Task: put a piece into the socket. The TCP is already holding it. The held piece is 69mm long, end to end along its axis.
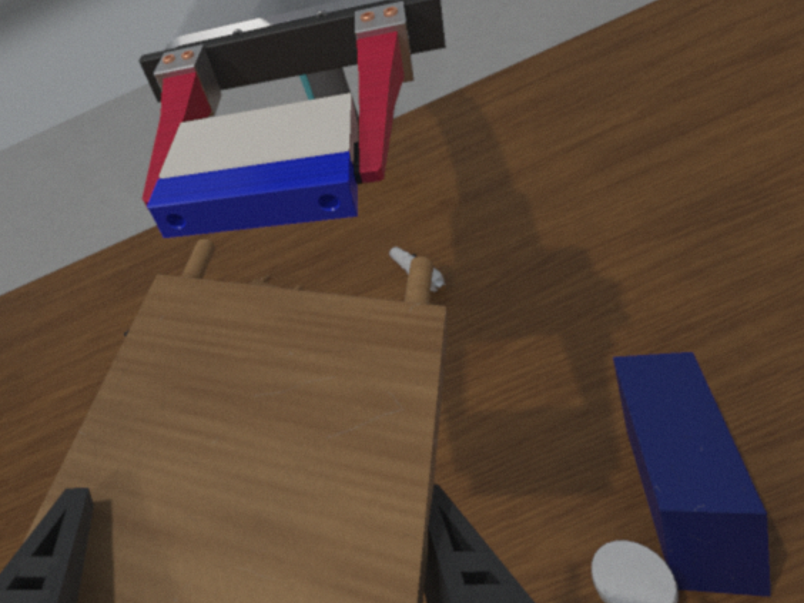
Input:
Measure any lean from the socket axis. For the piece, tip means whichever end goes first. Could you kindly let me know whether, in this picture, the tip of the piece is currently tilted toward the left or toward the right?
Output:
The tip is tilted toward the right.
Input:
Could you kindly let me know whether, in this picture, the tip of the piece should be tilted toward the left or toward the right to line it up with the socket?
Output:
The tip should be tilted toward the left.
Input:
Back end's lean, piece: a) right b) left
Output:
b
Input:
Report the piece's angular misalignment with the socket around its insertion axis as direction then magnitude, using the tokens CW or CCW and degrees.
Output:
CW 3
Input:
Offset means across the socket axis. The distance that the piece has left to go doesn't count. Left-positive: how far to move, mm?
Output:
14.6 mm
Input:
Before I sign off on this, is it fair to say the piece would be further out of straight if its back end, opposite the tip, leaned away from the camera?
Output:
Yes
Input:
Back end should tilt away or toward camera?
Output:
toward
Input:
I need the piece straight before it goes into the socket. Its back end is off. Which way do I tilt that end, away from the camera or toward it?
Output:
Toward the camera.
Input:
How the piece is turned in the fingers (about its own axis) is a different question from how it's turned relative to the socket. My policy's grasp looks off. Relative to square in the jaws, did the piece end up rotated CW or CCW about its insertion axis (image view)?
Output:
CCW
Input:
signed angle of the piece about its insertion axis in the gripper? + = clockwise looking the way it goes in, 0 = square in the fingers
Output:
-15°
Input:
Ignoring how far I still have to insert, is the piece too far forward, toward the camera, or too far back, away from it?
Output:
It's too far forward.
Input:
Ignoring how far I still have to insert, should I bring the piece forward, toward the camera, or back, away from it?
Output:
I should bring it back.
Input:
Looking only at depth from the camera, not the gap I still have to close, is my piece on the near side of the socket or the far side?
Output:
It's on the near side.
